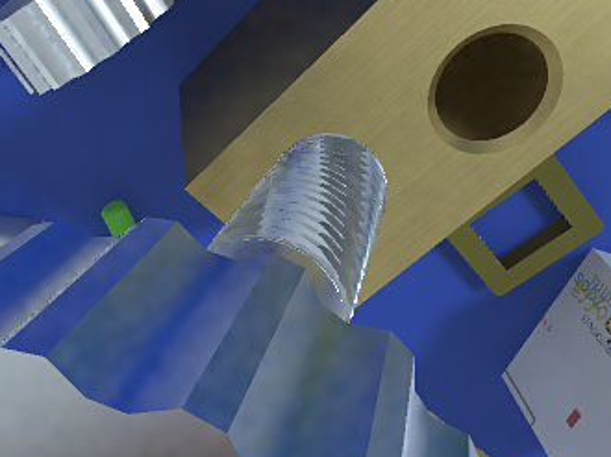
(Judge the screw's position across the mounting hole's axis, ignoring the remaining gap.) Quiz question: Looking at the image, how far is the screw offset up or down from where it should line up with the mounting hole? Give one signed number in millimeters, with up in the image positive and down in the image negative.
-8.5 mm
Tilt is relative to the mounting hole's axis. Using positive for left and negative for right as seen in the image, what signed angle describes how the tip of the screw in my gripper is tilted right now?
-19.4°
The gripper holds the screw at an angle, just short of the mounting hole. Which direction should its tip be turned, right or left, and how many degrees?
Left, 19.4 degrees
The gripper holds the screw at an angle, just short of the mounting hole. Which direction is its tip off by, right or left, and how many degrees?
Right, 19.4 degrees
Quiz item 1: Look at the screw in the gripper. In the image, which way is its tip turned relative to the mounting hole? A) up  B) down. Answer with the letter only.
B
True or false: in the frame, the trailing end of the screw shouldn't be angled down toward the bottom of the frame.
False
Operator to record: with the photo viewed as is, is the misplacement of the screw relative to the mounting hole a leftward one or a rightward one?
Leftward
